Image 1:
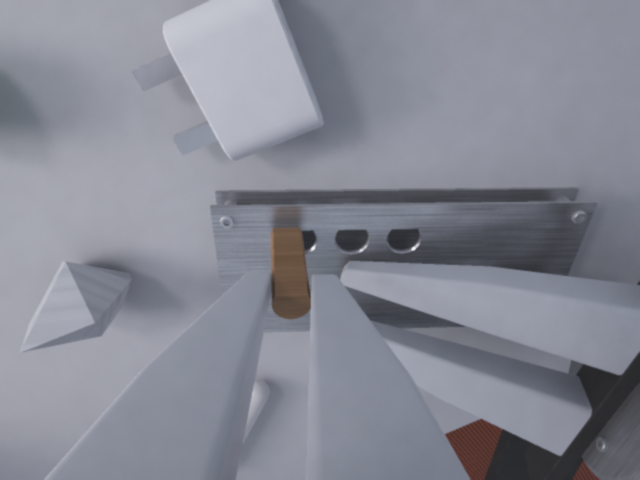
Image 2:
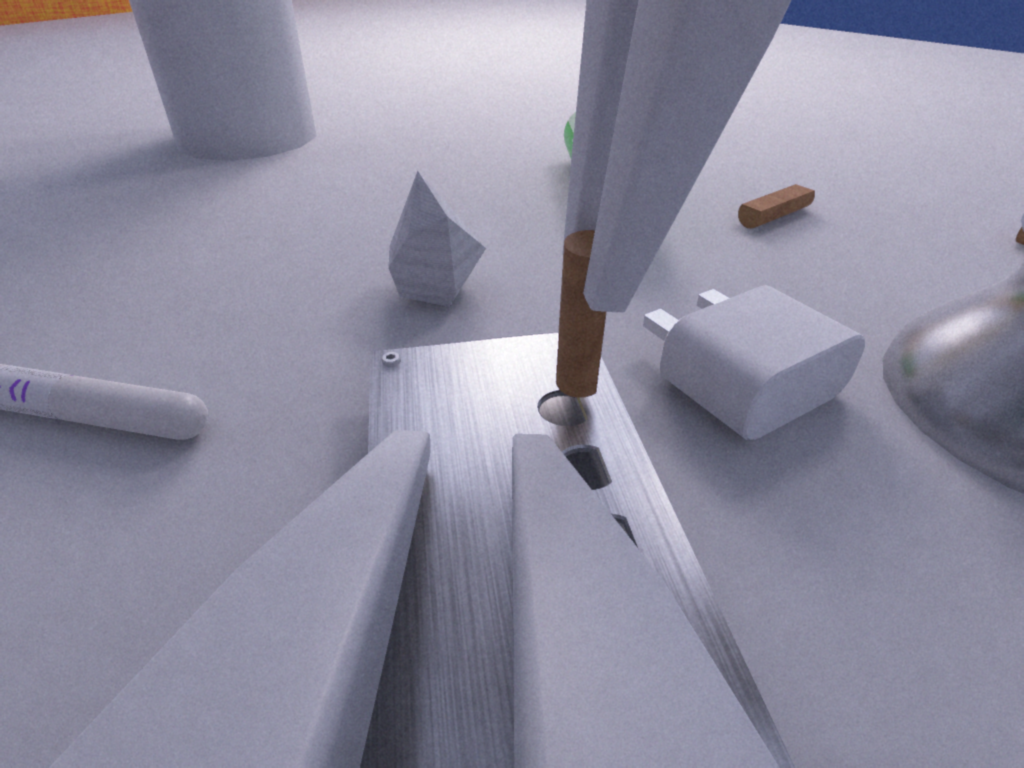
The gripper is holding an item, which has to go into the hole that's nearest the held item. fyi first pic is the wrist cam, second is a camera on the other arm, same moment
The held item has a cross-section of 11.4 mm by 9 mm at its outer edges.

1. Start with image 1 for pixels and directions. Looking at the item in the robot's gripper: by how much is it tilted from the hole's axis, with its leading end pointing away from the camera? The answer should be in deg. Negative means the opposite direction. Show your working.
If it were straight, the item would be seen about 32° from end-on
It's seen about 32° from end-on
Its back end leans 32 - 32 = 0°
=> 0

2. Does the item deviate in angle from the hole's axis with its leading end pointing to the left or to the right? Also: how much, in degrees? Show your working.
Leading end at [286, 235]
30 mm back along its center line: [290, 288]
If it were straight, that would be at [285, 288]
The difference has a component of 4.9 px to the right
At about 3.34 px/mm, that's 4.9 / 3.34 = 1.5 mm
Its back end leans asin(1.5 / 30) = 3° that way, so its leading end points to the left
=> left, 3 degrees

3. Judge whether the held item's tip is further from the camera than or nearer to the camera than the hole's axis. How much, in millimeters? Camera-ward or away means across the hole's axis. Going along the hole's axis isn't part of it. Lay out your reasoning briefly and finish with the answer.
Image 1: leading end at [286, 235], hole at [299, 240]
Image 2: leading end at [578, 381], hole at [565, 407]
Let g be the gap along the axis, d the offset away from image 1's camera, and s the offset to the right in image 1
s ≈ -4.7 mm
In image 1 it looks -1.8 mm out along the axis: 0.53 g + 0.84 d + 0.02 s = -1.8
In image 2 it looks 6.4 mm out along the axis: 0.76 g - 0.17 d - 0.63 s = 6.4
Solving: g = 3.6 mm, d = -4.3 mm
=> nearer, 4.3 mm

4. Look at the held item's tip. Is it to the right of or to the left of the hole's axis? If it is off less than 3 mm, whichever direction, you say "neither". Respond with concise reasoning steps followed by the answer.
Leading end at [286, 235], hole at [299, 240]
Gap along the axis ≈ 3.6 mm
Pushed straight in, it lands at [286, 230]
Its miss has a component of 12.8 px to the left
Scale that way ≈ 2.72 px/mm
Offset = 12.8 / 2.72 = 4.7 mm
=> left
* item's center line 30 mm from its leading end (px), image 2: [589, 274]
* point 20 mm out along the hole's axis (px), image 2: [569, 338]
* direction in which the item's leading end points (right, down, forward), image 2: [0.00, 0.75, 0.66]
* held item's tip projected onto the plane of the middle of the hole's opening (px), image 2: [577, 393]
